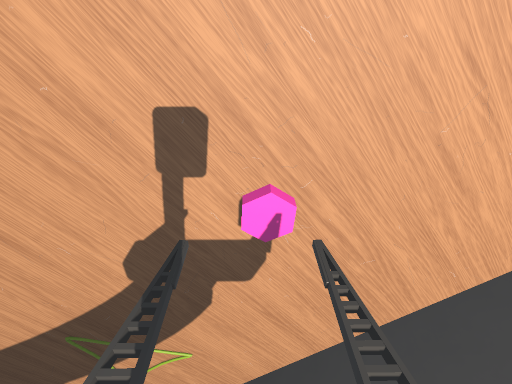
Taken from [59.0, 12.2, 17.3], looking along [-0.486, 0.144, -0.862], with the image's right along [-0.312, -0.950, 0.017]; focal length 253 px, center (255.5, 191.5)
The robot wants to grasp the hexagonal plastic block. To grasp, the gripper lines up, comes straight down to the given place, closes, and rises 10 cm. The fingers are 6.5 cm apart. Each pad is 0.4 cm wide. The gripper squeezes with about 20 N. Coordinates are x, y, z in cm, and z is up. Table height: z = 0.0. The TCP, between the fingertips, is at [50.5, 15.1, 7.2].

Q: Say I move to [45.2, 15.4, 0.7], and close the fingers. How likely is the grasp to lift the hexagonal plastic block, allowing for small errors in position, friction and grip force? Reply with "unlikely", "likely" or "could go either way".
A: unlikely
